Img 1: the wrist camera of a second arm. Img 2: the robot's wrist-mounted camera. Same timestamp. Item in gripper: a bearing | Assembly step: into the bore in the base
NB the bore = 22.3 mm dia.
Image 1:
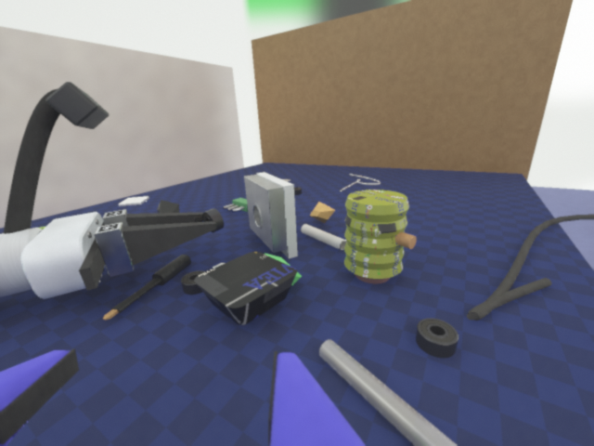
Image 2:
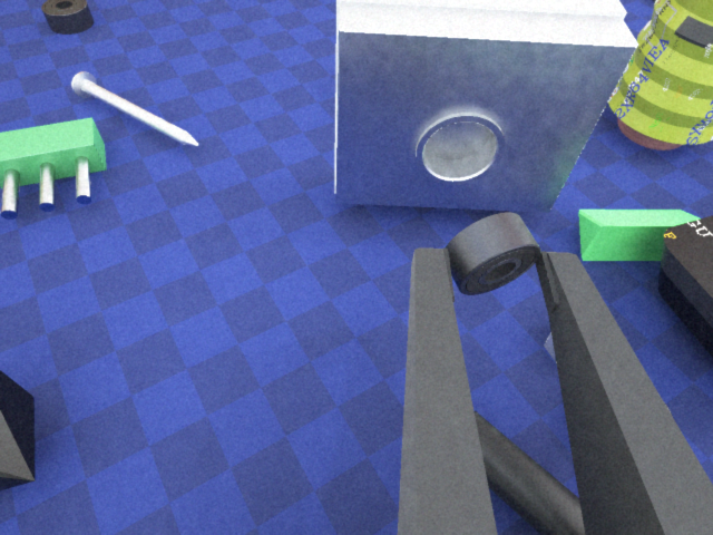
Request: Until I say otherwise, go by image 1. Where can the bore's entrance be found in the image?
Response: (256, 216)
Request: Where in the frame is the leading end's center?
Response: (217, 218)
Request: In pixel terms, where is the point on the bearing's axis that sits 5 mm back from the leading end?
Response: (212, 220)
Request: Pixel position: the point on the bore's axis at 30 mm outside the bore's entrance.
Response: (228, 221)
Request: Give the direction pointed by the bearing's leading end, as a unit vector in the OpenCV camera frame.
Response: [0.67, -0.39, 0.64]
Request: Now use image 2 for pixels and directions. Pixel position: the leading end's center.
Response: (481, 240)
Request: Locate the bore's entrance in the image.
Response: (459, 153)
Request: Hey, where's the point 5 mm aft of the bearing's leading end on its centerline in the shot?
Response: (491, 256)
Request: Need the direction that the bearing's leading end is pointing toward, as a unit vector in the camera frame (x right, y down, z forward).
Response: [-0.34, -0.82, 0.46]
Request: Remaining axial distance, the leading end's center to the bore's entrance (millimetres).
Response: 39.9 mm
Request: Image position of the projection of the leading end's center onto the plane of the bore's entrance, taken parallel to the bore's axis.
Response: (463, 139)
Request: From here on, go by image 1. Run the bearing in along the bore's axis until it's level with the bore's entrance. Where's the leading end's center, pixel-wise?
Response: (256, 211)
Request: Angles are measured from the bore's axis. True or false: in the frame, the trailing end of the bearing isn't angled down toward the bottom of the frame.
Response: False
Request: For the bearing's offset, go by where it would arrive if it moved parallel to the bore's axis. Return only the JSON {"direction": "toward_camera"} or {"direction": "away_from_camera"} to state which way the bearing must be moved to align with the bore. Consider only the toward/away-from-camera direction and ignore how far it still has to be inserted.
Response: {"direction": "away_from_camera"}
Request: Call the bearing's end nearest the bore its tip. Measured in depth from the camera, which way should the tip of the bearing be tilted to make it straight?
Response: Toward the camera
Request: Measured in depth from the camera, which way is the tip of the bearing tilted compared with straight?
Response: Away from the camera
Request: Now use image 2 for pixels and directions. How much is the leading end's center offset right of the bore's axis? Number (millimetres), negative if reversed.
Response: 1.8
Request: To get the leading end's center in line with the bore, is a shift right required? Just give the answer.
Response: No
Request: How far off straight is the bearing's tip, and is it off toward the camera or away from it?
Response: 13°, toward the camera
